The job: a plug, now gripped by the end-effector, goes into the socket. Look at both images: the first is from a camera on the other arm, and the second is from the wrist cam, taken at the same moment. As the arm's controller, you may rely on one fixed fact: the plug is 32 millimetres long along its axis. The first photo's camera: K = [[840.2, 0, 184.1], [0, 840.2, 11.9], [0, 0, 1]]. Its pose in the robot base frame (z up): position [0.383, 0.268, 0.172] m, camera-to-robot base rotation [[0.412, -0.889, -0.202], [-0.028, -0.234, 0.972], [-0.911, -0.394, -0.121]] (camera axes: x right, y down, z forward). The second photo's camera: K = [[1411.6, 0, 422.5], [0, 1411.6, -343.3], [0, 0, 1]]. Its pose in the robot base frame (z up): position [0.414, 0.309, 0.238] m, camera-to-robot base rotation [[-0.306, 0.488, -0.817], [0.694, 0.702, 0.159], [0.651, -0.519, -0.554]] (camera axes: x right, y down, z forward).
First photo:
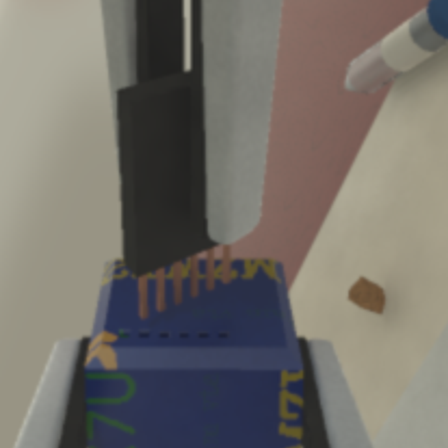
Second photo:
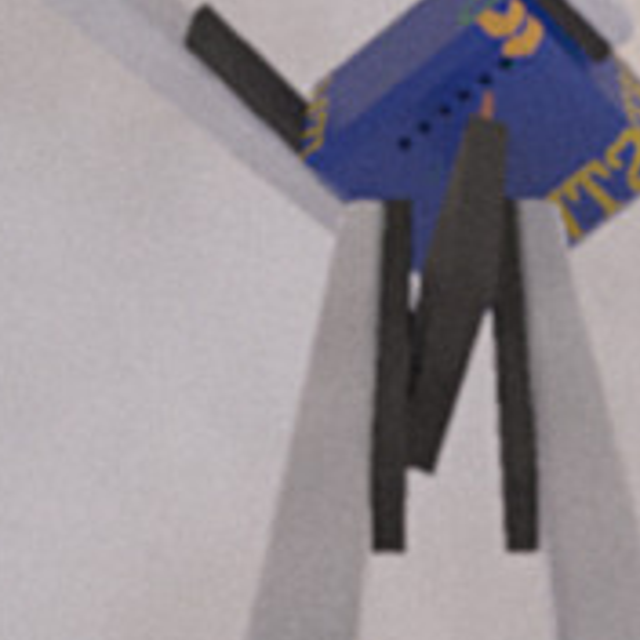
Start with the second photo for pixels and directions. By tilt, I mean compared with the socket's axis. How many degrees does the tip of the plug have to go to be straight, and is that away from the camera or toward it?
6°, toward the camera

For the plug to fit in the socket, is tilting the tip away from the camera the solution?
No
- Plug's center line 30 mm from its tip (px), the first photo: [184, 93]
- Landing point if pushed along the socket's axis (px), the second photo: [468, 141]

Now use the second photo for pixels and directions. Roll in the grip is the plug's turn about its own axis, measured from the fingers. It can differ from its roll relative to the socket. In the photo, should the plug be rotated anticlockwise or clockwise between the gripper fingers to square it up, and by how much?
It should be rotated 17° anticlockwise between the fingers.

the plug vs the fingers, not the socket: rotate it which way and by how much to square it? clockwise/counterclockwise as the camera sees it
counterclockwise, 17°

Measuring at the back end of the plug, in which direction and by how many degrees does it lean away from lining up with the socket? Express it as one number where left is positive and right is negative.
+5°

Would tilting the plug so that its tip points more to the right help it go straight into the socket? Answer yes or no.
no
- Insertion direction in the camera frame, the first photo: [0.00, 0.97, 0.23]
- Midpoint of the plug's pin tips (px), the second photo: [469, 157]
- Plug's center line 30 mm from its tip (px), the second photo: [444, 356]
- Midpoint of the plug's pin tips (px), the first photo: [186, 298]
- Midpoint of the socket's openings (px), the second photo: [454, 105]

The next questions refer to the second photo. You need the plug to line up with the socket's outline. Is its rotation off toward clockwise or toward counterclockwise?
It's off toward counterclockwise.

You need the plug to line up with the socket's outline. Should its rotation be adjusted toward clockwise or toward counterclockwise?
It should be adjusted toward clockwise.

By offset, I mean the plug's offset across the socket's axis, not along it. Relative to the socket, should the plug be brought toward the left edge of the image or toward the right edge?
It should be brought toward the left edge.

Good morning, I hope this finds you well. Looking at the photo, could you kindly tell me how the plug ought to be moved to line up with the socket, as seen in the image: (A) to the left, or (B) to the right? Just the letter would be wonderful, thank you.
A
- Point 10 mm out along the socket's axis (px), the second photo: [455, 166]

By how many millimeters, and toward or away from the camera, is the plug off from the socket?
3.9 mm away from the camera.

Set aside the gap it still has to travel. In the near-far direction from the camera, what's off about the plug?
It's too far from the camera.
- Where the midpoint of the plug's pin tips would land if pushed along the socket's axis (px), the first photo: [186, 316]
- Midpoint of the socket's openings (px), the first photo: [173, 334]
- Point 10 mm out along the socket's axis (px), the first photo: [173, 263]
